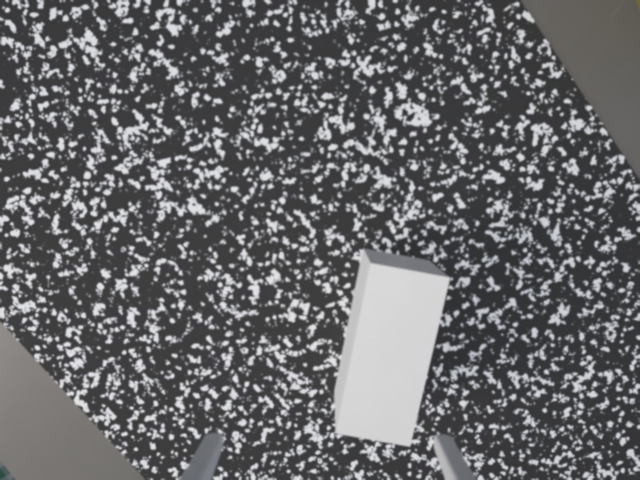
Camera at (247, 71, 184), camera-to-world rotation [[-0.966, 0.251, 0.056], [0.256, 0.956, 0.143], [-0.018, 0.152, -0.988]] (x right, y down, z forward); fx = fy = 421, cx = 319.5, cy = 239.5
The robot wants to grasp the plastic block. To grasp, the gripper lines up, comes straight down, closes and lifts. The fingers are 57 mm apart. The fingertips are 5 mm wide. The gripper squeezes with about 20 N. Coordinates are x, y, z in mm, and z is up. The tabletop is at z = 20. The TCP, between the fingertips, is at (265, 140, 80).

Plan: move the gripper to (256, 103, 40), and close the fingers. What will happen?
A finger hits the plastic block on the way in.

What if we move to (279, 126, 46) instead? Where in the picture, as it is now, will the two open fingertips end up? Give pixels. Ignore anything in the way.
(197, 354) and (361, 354)

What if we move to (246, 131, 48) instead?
(290, 348) and (458, 348)
